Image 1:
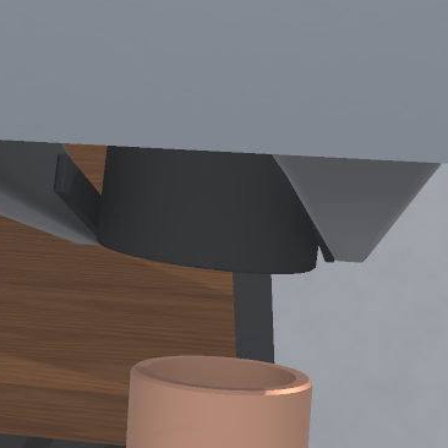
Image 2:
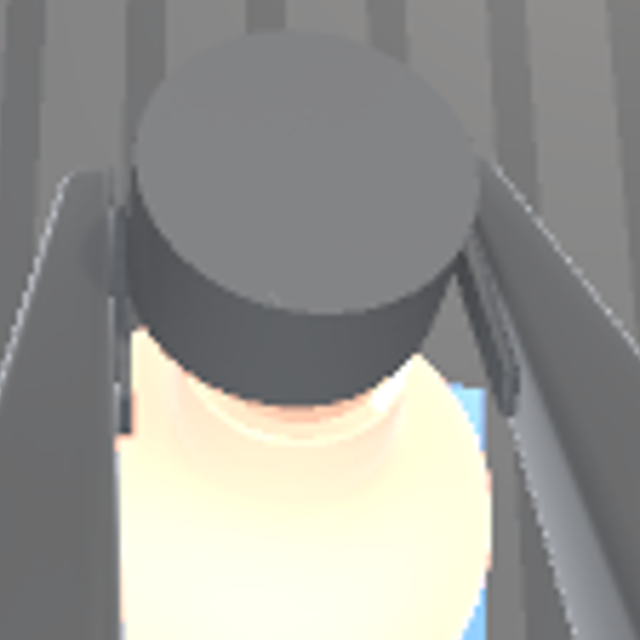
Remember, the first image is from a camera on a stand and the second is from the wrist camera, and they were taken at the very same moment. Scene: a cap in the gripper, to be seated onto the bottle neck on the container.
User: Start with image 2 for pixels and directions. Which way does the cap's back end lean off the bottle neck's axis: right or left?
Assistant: right
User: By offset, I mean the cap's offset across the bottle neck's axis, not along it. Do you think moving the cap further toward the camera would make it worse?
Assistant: Yes
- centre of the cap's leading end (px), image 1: (205, 253)
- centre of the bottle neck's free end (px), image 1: (221, 372)
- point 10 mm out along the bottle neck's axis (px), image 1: (226, 297)
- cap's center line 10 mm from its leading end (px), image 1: (215, 178)
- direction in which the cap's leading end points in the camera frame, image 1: [-0.12, 0.99, 0.08]
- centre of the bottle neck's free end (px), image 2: (295, 332)
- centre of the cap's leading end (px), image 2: (281, 264)
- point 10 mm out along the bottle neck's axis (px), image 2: (304, 278)
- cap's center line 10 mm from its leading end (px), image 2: (297, 202)
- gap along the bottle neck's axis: 15.7 mm
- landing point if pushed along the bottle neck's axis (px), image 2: (269, 351)
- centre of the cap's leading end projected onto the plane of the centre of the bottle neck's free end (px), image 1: (198, 372)
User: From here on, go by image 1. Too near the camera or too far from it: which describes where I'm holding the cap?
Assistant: Too near the camera.
